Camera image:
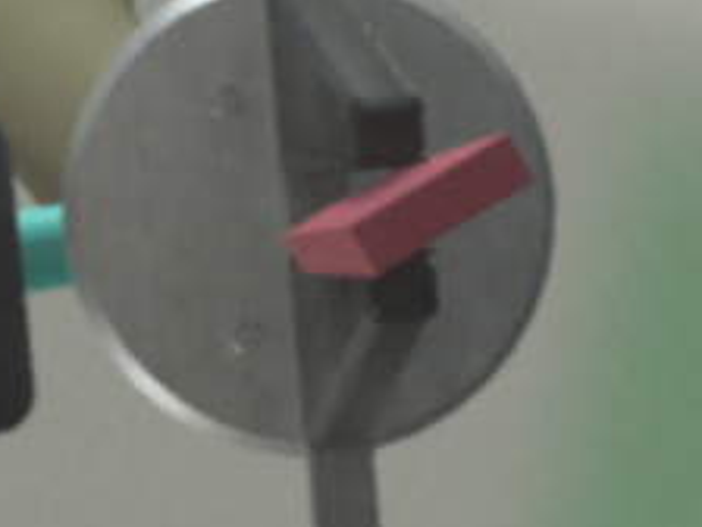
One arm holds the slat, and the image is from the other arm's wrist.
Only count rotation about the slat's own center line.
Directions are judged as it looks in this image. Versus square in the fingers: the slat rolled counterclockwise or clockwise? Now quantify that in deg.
26 degrees counterclockwise

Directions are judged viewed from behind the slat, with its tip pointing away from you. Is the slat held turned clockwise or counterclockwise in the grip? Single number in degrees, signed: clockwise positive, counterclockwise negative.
26
